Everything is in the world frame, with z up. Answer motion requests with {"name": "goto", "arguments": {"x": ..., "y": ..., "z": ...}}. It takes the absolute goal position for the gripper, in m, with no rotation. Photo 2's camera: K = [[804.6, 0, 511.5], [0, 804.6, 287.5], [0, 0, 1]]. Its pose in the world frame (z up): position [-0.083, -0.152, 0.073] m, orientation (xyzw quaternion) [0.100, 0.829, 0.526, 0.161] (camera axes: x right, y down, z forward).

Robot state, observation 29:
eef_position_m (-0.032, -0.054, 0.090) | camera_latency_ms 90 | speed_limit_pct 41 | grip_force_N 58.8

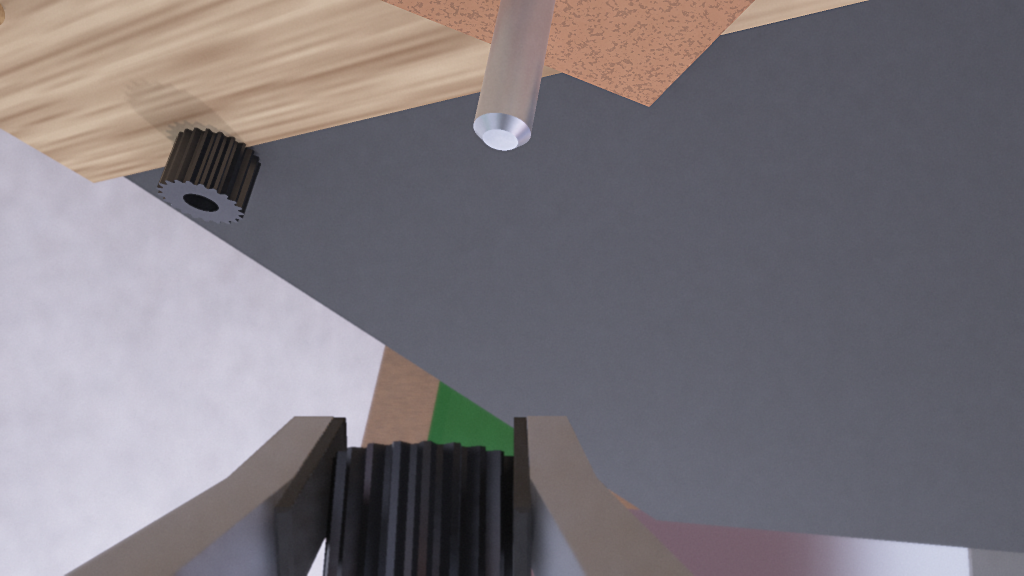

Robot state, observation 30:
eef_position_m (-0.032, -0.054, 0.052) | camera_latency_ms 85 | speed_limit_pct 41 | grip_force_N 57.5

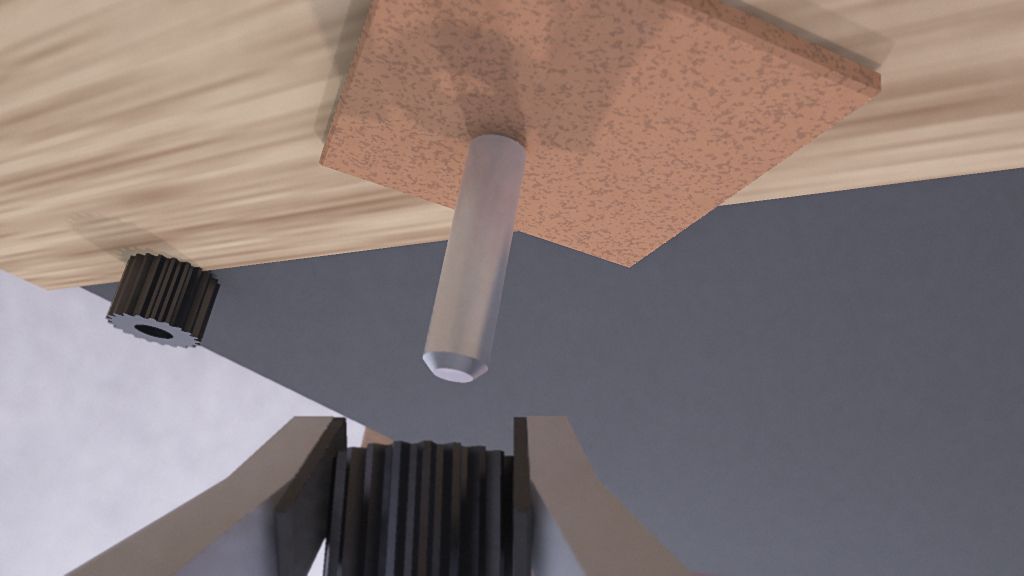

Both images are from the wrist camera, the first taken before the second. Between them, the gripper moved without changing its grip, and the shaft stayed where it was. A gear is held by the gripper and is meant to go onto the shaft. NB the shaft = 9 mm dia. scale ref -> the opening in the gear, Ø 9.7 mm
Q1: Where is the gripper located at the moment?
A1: (-0.032, -0.054, 0.052)

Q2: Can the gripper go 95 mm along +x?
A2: {"name": "goto", "arguments": {"x": 0.063, "y": -0.054, "z": 0.052}}

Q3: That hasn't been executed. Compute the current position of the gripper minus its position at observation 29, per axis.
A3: (0.000, 0.000, -0.038)
